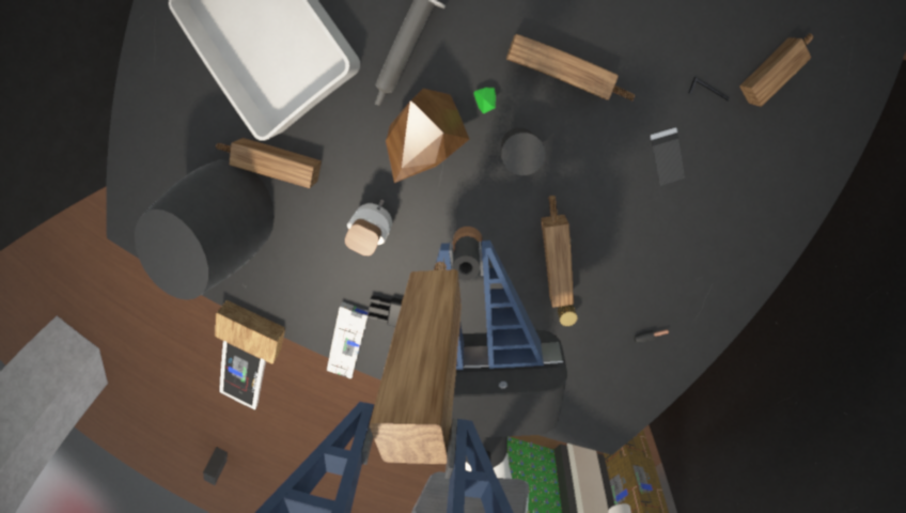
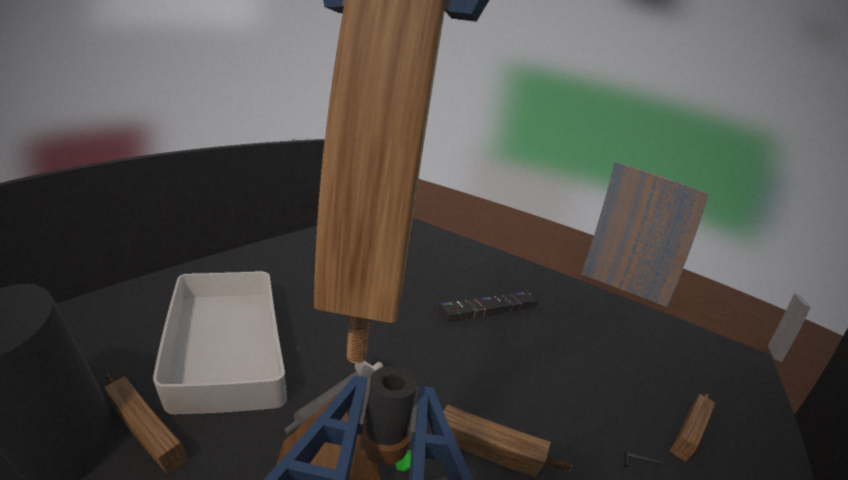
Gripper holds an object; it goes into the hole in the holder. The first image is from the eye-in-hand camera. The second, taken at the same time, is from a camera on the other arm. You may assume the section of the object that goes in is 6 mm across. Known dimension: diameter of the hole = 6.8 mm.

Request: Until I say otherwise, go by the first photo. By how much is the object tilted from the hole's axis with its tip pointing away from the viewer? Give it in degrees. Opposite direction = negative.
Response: 0
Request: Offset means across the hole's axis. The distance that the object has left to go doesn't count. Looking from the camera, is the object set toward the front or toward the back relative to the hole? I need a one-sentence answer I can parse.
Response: It is set toward the front.
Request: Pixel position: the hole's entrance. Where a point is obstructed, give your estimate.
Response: (466, 268)
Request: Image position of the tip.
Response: (440, 266)
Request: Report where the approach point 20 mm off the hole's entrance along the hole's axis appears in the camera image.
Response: (464, 289)
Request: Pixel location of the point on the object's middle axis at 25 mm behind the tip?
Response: (435, 294)
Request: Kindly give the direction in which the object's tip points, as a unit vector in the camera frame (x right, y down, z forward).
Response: [0.06, -0.47, 0.88]
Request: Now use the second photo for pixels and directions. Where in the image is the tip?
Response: (356, 357)
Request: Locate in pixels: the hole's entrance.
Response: (393, 381)
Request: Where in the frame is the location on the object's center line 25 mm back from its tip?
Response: (362, 285)
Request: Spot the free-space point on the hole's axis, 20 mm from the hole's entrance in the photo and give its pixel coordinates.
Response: (402, 327)
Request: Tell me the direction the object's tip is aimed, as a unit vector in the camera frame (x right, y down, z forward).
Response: [-0.15, 0.92, 0.36]
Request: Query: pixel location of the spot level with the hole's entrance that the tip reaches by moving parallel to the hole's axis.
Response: (355, 366)
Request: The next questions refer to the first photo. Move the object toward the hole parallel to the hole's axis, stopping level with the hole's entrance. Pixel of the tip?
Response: (441, 262)
